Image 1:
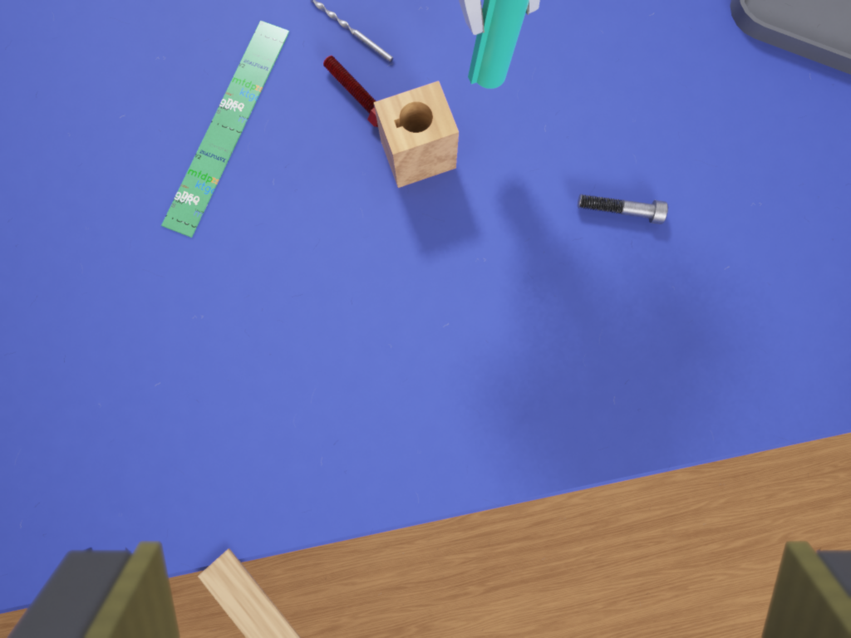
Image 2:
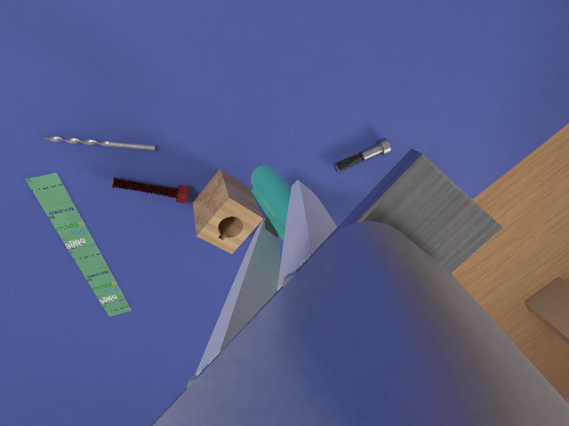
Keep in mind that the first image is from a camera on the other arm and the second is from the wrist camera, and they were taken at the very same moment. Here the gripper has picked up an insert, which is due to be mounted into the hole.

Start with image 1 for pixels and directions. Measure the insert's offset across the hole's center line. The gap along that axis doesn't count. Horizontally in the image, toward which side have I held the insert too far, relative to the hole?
The right.

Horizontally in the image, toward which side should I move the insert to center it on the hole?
The left.

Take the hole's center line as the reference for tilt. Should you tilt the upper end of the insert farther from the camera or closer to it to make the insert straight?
closer

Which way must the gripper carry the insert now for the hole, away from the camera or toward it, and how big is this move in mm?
Toward the camera, 22 mm.

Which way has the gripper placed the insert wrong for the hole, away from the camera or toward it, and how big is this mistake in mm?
Away from the camera, 22 mm.

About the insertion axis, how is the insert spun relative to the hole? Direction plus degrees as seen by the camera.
CCW 3°

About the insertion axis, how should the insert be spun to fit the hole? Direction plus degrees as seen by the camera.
CW 3°

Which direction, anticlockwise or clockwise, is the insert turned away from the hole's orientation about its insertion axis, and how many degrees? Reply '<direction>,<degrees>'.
anticlockwise,3

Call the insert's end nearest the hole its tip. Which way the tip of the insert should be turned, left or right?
It should be turned to the right.

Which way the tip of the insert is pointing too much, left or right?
It points too much to the left.

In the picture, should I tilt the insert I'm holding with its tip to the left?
No
